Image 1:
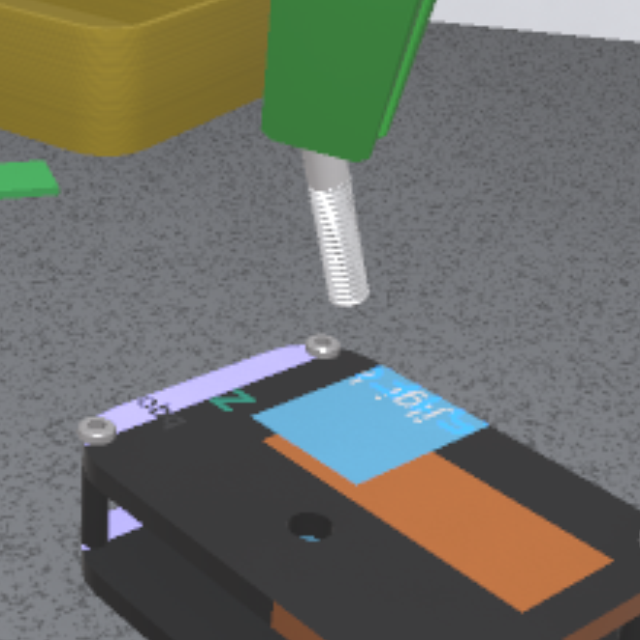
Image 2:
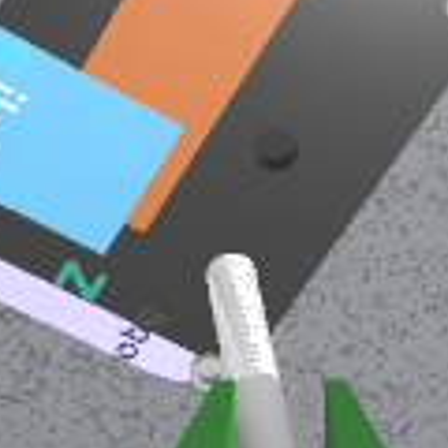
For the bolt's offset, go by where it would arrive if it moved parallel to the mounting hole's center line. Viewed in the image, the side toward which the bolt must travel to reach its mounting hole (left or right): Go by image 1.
Left
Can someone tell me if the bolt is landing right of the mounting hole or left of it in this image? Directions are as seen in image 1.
It's landing right of it.
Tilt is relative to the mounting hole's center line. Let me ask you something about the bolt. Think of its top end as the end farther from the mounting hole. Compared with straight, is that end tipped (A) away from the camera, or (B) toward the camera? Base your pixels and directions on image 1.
B
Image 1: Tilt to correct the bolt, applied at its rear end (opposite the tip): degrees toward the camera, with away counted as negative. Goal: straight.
-5°
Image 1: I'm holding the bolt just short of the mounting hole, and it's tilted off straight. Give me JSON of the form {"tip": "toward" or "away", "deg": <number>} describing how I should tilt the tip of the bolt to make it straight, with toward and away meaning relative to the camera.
{"tip": "toward", "deg": 5}
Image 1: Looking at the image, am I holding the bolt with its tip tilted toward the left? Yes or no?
No
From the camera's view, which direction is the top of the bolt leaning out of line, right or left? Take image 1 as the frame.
Left
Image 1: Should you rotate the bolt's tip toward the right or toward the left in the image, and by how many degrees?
Toward the left, 15°
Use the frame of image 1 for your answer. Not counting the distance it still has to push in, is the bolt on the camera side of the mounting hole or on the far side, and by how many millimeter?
On the far side, 7 mm.
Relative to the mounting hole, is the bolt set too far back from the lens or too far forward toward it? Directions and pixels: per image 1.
Too far back from the lens, 7 mm.
